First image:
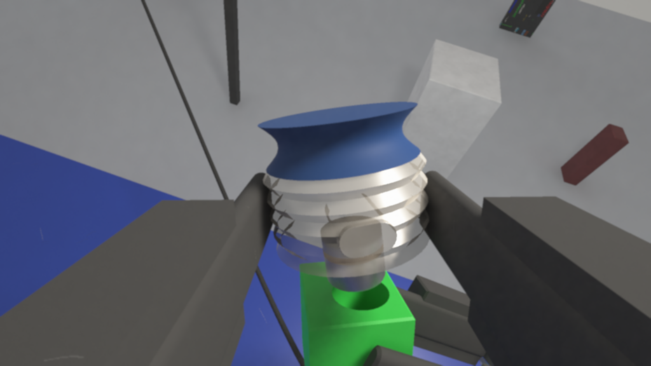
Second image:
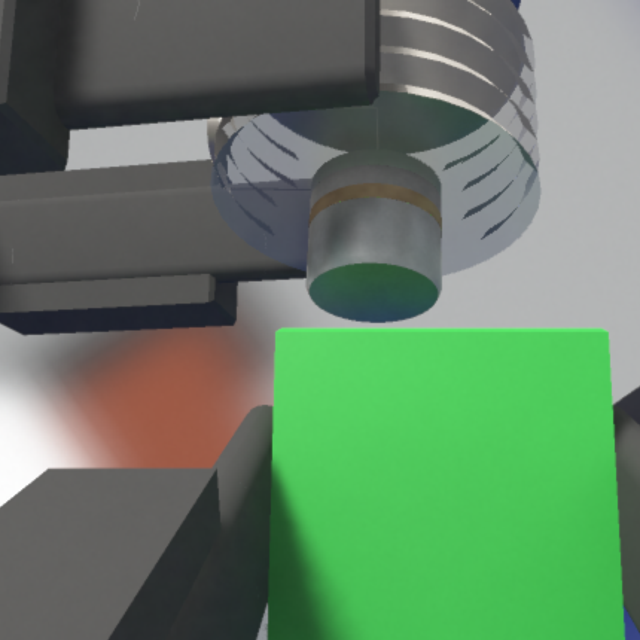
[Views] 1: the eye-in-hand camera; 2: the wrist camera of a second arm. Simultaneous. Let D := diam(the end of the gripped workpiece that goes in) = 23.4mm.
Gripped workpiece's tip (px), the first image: (356, 275)
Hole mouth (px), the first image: (360, 292)
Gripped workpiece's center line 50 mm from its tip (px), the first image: (341, 153)
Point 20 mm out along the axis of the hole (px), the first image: (361, 249)
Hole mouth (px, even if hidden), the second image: (407, 357)
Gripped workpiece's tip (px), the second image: (373, 295)
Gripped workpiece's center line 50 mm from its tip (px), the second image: (380, 58)
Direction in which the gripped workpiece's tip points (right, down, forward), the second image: [-0.02, 0.95, -0.30]
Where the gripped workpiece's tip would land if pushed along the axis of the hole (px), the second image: (373, 362)
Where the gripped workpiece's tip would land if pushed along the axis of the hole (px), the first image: (355, 300)

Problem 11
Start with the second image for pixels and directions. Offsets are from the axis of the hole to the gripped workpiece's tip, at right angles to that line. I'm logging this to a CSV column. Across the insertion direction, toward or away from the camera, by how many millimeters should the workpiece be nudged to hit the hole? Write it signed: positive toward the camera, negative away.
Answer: 3

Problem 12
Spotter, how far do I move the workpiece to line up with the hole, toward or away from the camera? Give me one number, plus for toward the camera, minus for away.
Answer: +3 mm

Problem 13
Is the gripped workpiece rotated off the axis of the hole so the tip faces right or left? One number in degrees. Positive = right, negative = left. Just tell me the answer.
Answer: -1.0

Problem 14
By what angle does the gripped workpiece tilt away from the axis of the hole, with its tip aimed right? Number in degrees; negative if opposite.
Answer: -1.0

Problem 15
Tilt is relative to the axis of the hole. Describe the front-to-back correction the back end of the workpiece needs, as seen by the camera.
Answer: Leaning toward the camera

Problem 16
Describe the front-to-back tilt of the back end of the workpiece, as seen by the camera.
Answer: Leaning away from the camera

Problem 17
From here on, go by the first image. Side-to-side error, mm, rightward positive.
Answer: -2 mm

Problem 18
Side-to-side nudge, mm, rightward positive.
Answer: 2 mm
